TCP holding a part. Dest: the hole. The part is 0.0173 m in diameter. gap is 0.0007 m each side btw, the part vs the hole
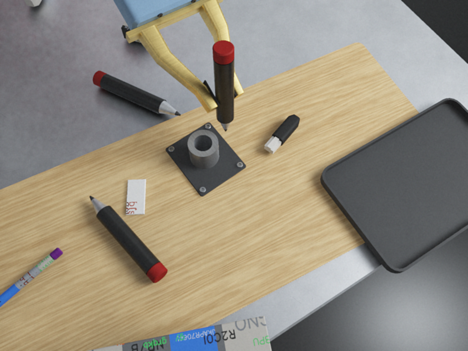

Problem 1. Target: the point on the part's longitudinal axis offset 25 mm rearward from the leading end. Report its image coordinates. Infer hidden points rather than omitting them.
(225, 115)
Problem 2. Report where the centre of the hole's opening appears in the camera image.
(203, 143)
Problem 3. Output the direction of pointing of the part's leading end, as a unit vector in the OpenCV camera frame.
[0.00, 0.50, 0.87]
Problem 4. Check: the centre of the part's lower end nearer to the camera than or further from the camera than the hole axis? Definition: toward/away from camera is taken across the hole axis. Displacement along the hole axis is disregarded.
further
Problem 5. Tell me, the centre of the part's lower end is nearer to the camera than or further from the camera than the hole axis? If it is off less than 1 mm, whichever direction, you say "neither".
further
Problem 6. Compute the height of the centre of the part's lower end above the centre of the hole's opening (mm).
1.2
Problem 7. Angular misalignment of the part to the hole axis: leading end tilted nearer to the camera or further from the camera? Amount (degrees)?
5° nearer
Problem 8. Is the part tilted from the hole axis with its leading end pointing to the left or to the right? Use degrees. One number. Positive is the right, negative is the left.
0
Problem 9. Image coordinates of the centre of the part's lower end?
(225, 130)
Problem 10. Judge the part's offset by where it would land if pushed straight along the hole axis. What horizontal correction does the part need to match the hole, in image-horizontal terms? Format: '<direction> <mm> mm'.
left 23.4 mm
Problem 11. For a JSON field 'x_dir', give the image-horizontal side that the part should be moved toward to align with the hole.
left
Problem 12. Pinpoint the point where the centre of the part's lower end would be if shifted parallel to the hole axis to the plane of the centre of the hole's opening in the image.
(225, 131)
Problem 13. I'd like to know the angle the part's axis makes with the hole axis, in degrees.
5
